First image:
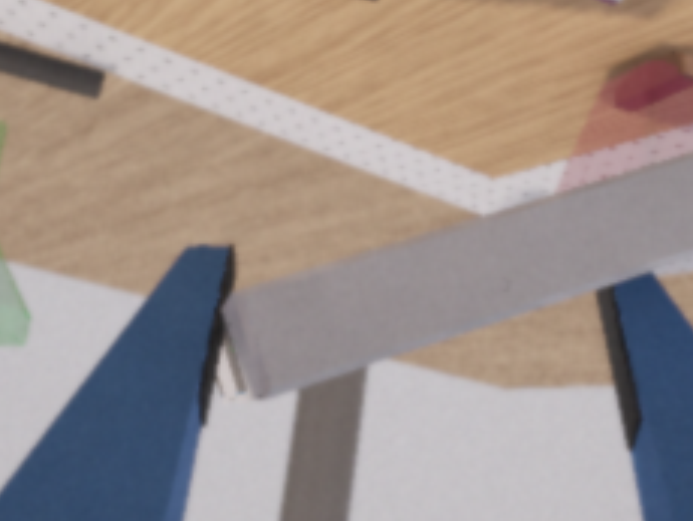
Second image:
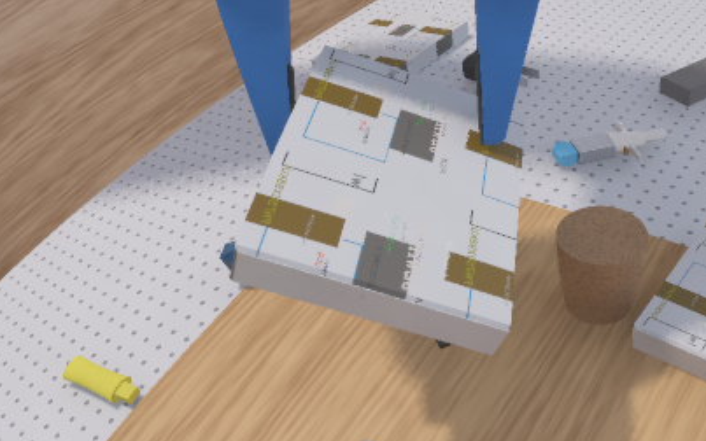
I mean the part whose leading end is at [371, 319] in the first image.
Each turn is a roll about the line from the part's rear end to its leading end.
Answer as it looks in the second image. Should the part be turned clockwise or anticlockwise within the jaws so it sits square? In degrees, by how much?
22 deg anticlockwise

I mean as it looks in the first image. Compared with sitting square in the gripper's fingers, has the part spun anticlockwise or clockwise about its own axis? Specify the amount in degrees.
22 deg anticlockwise

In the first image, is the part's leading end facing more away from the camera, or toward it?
away

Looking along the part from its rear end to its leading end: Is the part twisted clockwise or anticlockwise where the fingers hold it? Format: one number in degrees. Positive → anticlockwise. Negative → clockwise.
22

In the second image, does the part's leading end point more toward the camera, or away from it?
toward
